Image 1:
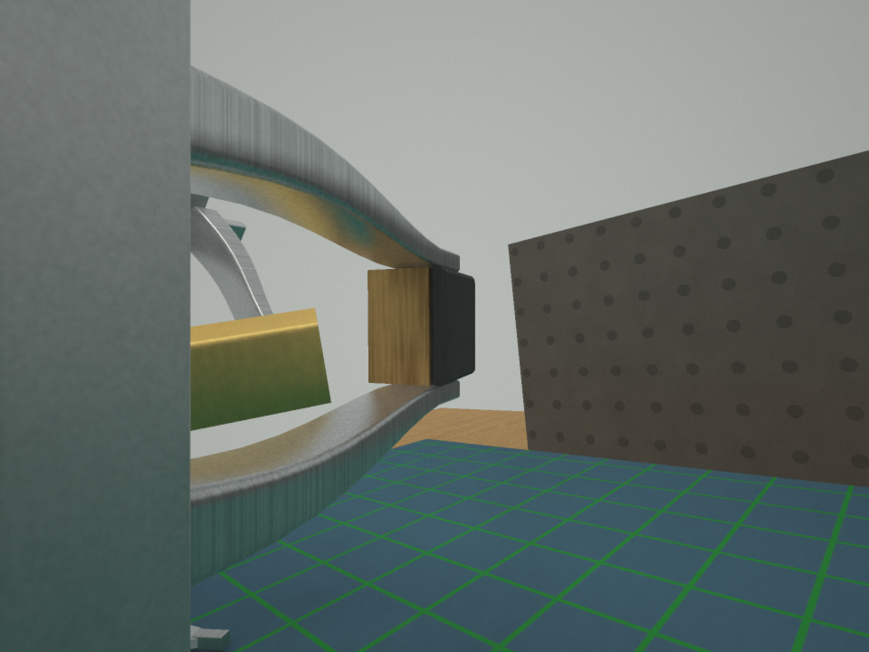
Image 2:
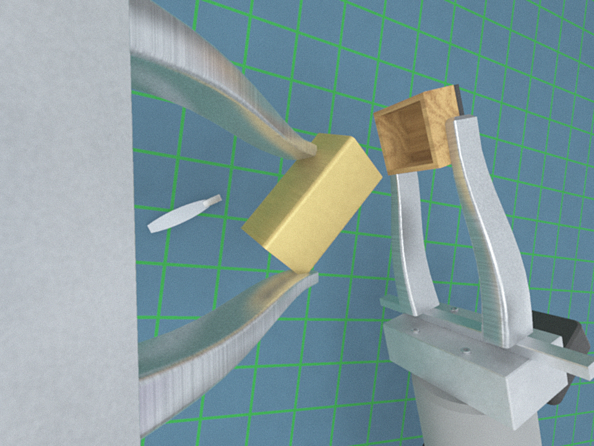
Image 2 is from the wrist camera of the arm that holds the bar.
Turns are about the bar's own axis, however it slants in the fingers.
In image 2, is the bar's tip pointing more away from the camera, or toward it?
away

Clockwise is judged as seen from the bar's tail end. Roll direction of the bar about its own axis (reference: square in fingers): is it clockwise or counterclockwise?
clockwise

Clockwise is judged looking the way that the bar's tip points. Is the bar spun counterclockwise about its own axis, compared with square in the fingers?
no
